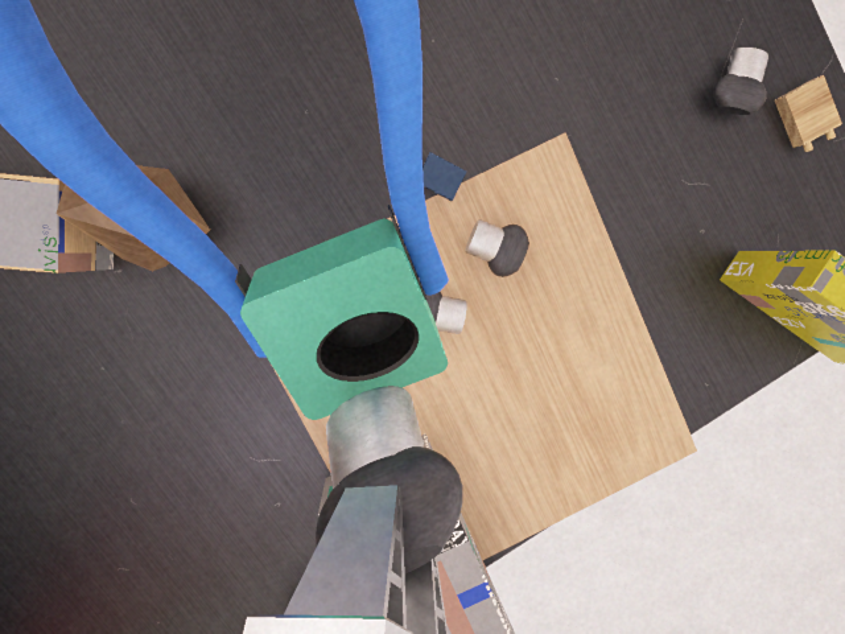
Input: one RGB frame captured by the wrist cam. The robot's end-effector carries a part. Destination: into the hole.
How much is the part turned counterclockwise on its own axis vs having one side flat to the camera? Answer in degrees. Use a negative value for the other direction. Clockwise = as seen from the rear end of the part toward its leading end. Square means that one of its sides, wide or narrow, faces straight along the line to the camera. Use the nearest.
31

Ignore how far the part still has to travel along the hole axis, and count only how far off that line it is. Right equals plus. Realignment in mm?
1.2 mm

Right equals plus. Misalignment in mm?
-1.2 mm

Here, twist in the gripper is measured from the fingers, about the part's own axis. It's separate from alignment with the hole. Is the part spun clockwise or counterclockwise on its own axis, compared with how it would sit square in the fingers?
counterclockwise

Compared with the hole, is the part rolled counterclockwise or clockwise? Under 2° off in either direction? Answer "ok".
counterclockwise

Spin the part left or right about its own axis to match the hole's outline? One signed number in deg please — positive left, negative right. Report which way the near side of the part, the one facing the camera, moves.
-16

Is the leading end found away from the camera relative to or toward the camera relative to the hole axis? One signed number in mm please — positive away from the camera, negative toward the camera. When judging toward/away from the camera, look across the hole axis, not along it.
12.5

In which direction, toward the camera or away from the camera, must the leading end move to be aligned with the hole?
toward

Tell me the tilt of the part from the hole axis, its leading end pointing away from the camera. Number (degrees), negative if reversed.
-17

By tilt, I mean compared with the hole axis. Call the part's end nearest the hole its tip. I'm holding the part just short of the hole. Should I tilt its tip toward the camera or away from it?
Away from the camera.

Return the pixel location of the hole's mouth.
[367, 347]

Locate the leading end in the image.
[368, 410]

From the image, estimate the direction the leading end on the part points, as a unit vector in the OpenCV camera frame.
[-0.22, -0.70, 0.68]

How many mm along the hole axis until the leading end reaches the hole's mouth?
10.2 mm

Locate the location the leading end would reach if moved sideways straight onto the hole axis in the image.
[369, 370]

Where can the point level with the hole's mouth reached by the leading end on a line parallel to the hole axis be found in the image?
[366, 387]

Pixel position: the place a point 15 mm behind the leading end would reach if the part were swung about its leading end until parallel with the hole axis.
[371, 452]
